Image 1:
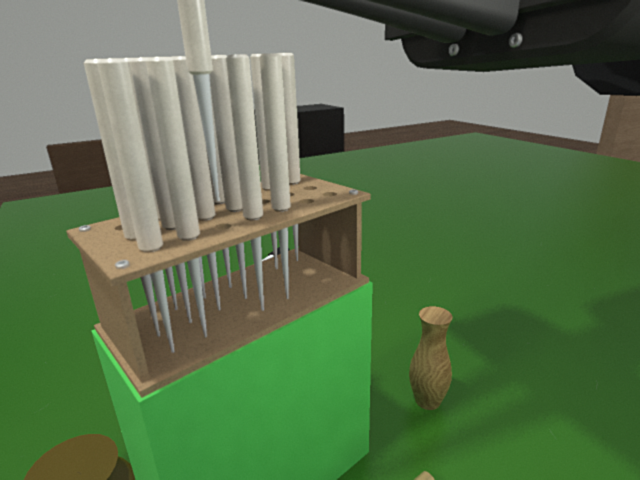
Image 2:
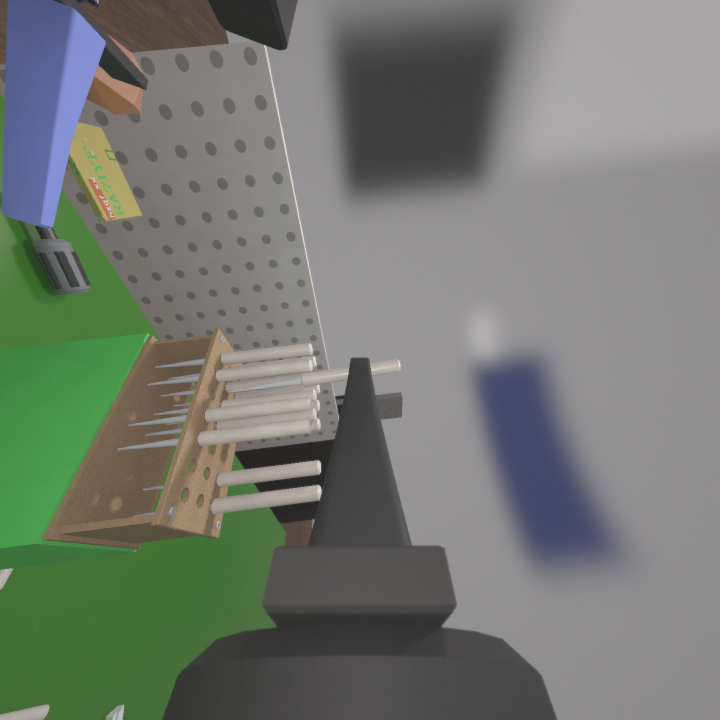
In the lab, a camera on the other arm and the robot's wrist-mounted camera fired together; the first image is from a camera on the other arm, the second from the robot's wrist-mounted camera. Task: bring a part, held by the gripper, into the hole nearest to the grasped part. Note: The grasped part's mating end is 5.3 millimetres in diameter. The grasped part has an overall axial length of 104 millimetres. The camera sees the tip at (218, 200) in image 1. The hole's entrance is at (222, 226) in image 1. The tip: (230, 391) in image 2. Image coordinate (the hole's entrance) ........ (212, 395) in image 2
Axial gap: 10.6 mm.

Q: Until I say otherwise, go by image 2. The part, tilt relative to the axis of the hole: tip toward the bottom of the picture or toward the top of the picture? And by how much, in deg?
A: 2° down
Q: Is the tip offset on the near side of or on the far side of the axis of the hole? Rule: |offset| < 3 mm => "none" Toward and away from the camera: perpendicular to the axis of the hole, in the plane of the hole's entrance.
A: none
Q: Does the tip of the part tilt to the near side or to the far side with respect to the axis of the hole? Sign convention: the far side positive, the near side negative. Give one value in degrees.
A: 1
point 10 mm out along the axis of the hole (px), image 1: (219, 201)
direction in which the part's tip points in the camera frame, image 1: [0.02, 0.90, 0.44]
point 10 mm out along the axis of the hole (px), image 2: (229, 393)
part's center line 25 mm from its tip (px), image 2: (271, 385)
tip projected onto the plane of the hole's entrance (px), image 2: (212, 393)
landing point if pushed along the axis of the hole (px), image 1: (221, 227)
